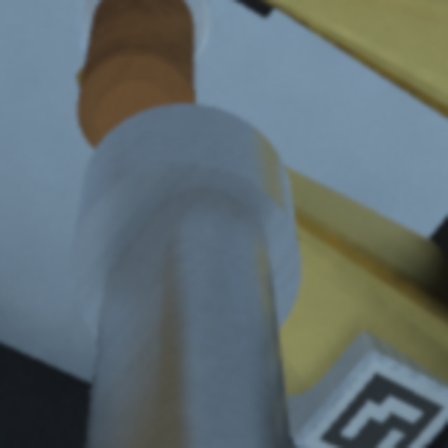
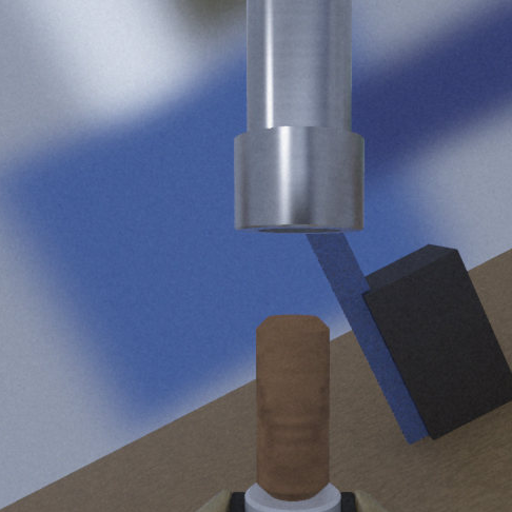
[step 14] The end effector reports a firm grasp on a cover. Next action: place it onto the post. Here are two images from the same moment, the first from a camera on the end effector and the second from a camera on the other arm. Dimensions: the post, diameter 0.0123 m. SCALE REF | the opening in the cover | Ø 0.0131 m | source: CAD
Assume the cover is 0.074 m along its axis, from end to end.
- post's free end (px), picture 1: (135, 118)
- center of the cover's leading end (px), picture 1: (185, 200)
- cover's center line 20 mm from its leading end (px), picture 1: (185, 308)
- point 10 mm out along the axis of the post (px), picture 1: (132, 159)
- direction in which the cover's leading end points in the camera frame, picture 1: [-0.01, -0.28, 0.96]
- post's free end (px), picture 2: (292, 316)
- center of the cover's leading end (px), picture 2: (299, 230)
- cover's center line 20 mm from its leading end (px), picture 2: (299, 98)
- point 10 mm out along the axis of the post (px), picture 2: (292, 256)
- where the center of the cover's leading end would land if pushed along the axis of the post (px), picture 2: (298, 319)
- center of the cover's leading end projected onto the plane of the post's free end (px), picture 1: (185, 141)
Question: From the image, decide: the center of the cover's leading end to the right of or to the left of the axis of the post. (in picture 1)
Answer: right
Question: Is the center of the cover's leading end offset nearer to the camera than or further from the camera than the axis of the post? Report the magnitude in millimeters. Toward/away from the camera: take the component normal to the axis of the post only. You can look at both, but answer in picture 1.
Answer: 2.3 mm further
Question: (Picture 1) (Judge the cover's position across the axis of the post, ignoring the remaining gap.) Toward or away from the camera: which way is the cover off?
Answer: Away from the camera
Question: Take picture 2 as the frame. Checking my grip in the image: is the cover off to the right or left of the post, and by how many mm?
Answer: Right, 1.0 mm
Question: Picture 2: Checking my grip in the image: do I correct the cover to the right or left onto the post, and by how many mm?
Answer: Left, 1.0 mm
